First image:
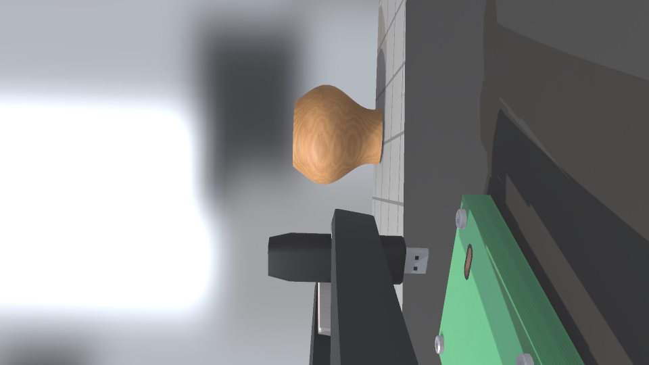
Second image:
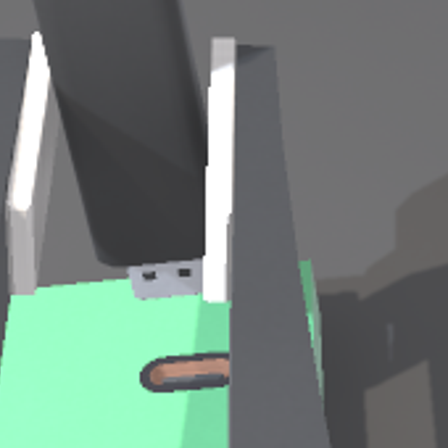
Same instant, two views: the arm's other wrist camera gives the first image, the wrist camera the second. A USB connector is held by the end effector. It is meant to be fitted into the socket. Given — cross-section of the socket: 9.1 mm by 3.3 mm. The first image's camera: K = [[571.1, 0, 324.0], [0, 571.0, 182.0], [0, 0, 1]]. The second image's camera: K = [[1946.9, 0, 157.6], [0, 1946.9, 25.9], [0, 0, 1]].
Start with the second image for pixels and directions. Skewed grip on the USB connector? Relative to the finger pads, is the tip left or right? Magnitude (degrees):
10° right

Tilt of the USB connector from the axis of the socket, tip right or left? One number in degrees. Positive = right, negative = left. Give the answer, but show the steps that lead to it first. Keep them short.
Tip at (172, 290)
30 mm back along its center line: (120, 55)
If it were straight, that would be at (121, 55)
The difference has a component of 0.4 px left
At about 10.45 px/mm, that's 0.4 / 10.45 = 0.0 mm
Its tail end leans asin(0.0 / 30) = 0° that way
Answer: 0
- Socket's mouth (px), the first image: (468, 261)
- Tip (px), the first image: (427, 261)
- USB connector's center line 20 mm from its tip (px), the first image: (357, 259)
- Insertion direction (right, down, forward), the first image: [1.00, 0.03, 0.02]
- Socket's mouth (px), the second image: (191, 372)
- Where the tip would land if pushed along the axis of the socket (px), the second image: (191, 373)
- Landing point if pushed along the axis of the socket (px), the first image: (468, 262)
